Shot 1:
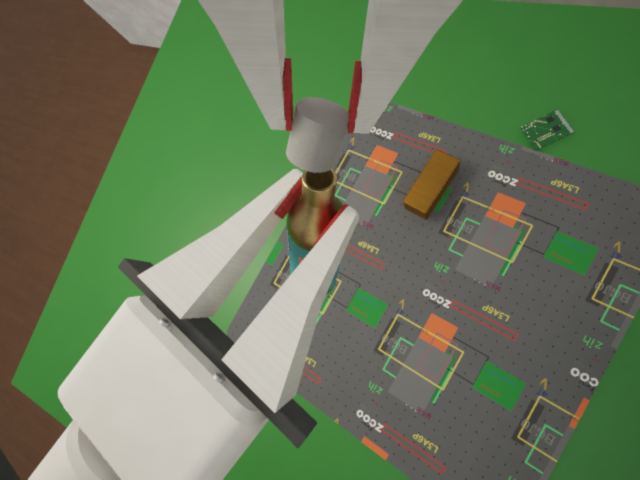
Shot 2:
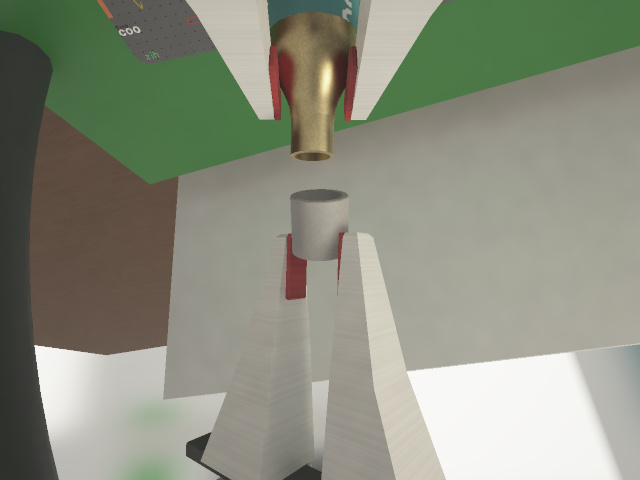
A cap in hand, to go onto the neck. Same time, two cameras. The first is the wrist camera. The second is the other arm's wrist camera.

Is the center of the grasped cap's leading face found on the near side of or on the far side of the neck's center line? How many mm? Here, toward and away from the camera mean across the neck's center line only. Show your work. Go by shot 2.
Shot 2: leading end at [319, 195], neck at [312, 156]
Shot 1: leading end at [310, 157], neck at [319, 177]
Let g be the gap along the axis, d the offset away from shot 2's camera, and s the offset to the right in shot 2
s ≈ 2.4 mm
In shot 2 it looks 11.9 mm out along the axis: 0.97 g + 0.24 d = 11.9
In shot 1 it looks -3.8 mm across the axis (right is positive): 0.6 d - 0.8 s = -3.8
Solving: g = 13.0 mm, d = -3.1 mm
So: Near side, 3.1 mm

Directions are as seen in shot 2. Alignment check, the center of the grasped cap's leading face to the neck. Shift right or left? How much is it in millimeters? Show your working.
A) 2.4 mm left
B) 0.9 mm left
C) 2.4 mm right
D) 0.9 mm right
Leading end at [319, 195], neck at [312, 156]
Gap along the axis ≈ 13.0 mm
Pushed straight on, it lands at [319, 154]
Its miss has a component of 7.4 px right
Scale that way ≈ 3.09 px/mm
Offset = 7.4 / 3.09 = 2.4 mm
So: A

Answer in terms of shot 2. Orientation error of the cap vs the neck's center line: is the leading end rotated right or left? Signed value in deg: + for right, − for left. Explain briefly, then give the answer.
Leading end at [319, 195]
10 mm back along its center line: [319, 225]
If it were straight, that would be at [319, 226]
The difference has a component of 0.7 px right
At about 3.1 px/mm, that's 0.7 / 3.1 = 0.2 mm
Its tail end leans asin(0.2 / 10) = 1° that way, so its leading end points left
So: -1

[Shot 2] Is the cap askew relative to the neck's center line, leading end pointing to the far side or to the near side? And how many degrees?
Near side, 21 degrees

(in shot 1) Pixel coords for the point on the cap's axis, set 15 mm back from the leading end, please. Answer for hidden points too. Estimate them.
[320, 121]

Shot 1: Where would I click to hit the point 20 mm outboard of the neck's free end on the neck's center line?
[321, 143]

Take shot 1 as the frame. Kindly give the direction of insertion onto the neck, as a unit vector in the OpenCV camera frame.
[-0.01, 0.46, 0.89]

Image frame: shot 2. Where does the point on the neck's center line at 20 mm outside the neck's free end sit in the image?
[311, 217]

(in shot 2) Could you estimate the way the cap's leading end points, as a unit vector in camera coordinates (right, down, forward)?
[-0.02, -0.94, -0.34]

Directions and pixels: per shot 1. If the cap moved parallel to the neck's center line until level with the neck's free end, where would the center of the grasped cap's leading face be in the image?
[310, 178]
